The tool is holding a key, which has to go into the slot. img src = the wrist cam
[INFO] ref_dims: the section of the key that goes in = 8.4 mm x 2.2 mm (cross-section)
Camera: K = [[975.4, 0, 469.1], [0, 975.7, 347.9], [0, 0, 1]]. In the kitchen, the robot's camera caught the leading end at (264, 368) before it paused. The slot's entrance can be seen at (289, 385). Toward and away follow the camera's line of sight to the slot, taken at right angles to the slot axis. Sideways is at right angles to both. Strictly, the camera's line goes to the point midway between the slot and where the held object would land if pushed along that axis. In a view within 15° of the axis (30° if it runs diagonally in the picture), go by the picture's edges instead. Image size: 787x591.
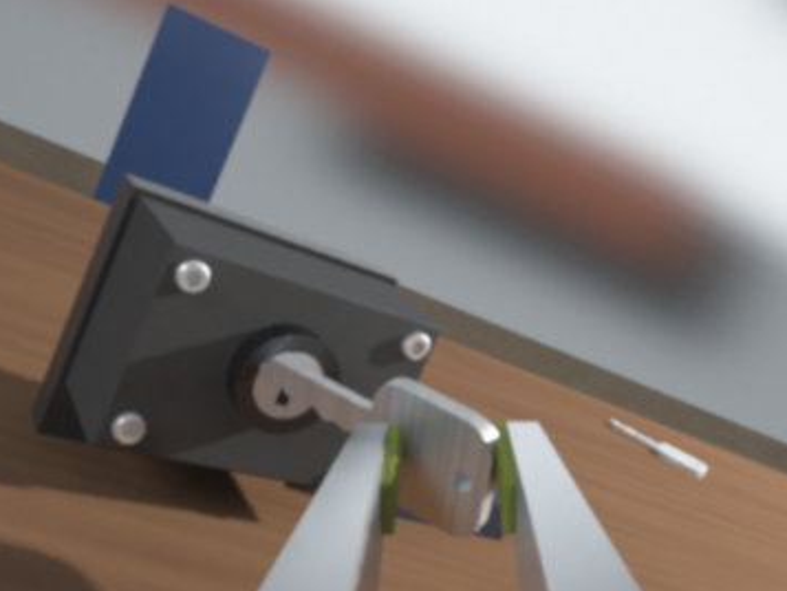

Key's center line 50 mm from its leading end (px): (480, 485)
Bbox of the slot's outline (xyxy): [273, 363, 304, 407]
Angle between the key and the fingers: 59.1 degrees
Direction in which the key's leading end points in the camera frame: [-0.83, -0.39, 0.40]
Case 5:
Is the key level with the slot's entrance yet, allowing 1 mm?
Yes
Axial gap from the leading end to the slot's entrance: 1 mm
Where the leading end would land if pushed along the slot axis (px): (262, 366)
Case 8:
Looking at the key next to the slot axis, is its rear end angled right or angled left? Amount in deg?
Right, 19.5 degrees
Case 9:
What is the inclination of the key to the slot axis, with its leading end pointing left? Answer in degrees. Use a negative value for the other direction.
19.5
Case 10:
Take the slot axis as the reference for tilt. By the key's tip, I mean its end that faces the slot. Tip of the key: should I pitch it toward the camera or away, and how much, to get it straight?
Away, 23.7°
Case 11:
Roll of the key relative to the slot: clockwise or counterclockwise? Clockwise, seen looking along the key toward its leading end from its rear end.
Counterclockwise
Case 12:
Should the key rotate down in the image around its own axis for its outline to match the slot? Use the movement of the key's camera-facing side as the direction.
No
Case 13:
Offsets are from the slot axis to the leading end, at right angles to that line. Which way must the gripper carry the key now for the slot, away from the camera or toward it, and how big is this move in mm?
Away from the camera, 7 mm.
